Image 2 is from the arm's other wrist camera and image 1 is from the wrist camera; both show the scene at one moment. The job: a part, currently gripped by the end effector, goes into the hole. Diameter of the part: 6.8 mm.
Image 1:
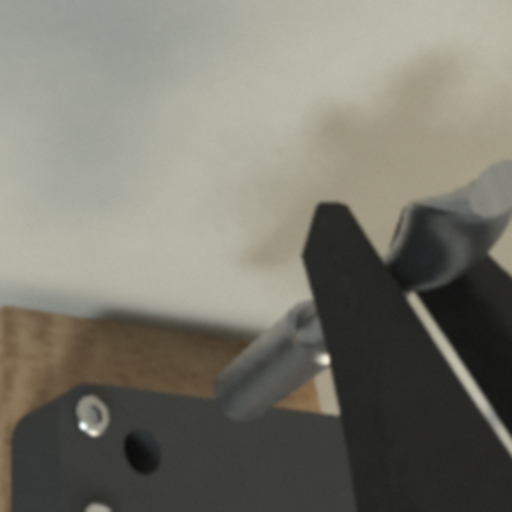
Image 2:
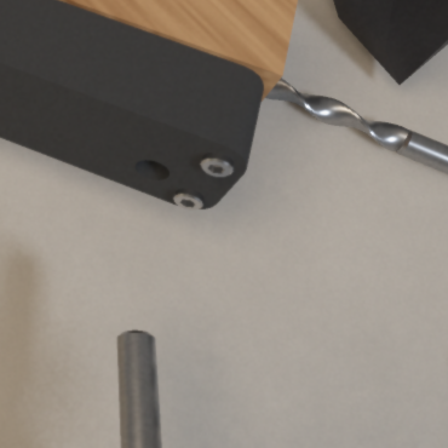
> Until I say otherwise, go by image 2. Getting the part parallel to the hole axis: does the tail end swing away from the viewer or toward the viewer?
toward
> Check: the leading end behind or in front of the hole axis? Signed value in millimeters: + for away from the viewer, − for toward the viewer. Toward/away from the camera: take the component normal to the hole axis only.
1
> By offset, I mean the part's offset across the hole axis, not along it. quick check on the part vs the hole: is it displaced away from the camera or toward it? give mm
away from the camera, 1 mm
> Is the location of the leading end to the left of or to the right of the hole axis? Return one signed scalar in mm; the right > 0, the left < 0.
5
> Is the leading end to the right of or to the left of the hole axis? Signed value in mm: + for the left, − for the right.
-5
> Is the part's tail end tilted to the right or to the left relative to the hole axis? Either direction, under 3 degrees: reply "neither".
right
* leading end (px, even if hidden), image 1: x=237, y=395
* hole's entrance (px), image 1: x=142, y=451
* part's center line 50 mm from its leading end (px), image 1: x=414, y=254
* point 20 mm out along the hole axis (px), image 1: x=211, y=423
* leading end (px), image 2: x=135, y=334
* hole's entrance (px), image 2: x=152, y=170
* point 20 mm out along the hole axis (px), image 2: x=127, y=255
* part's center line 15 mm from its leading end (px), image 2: x=140, y=422
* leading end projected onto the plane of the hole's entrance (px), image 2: x=177, y=179
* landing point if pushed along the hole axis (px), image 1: x=113, y=448
